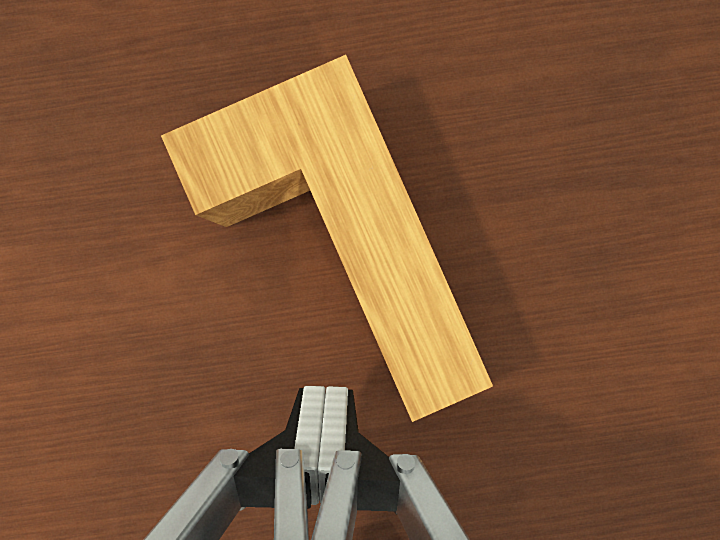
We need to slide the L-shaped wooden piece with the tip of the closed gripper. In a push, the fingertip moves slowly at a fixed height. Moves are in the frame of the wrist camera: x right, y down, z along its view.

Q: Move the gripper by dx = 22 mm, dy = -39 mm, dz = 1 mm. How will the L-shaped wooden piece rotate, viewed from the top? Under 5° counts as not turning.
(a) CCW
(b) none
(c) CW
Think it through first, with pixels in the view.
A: The push goes from [326, 404] to [397, 277].
In the view, it goes mostly up.
The center of mass is at [344, 222]. Projected to the push's height, it's at [343, 217].
The push's line passes right of the center of mass.
Pushing up, right of the center of mass, turns it counterclockwise.
Answer: a

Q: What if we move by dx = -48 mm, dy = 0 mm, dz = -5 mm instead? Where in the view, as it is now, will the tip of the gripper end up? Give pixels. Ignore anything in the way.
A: [162, 408]

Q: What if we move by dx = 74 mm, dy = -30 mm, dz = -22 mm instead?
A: [605, 312]
